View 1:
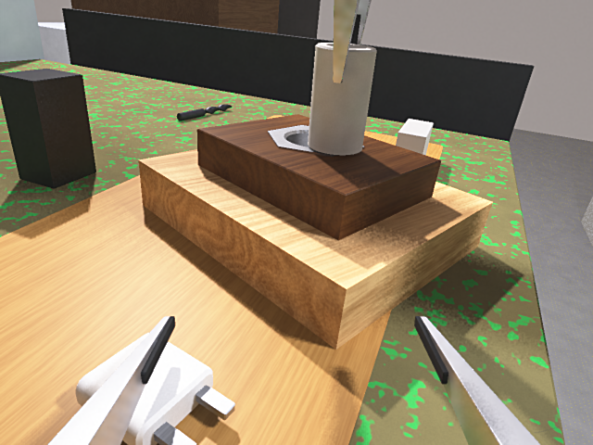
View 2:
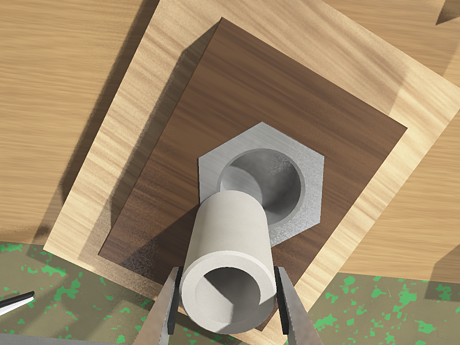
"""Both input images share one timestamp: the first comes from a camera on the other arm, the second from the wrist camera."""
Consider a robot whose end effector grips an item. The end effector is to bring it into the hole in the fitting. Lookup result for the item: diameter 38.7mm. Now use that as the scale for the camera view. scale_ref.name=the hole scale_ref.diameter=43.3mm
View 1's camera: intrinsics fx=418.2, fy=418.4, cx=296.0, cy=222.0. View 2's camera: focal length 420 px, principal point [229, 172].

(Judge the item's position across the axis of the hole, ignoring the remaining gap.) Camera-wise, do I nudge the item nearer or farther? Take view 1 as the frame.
farther
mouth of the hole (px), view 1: [315, 138]
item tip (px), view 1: [334, 145]
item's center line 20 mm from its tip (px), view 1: [338, 117]
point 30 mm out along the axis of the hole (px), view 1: [319, 97]
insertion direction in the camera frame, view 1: [-0.09, 0.88, 0.46]
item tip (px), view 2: [231, 223]
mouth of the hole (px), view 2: [260, 191]
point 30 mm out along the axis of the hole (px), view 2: [265, 215]
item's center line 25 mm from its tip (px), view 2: [230, 246]
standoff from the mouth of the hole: 1.9 mm
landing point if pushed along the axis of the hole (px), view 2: [231, 222]
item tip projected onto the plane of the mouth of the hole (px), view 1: [334, 148]
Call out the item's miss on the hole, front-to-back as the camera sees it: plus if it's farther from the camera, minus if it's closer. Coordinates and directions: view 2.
+16.7 mm
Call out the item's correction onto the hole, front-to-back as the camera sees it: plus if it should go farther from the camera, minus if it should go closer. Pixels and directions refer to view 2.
-16.7 mm
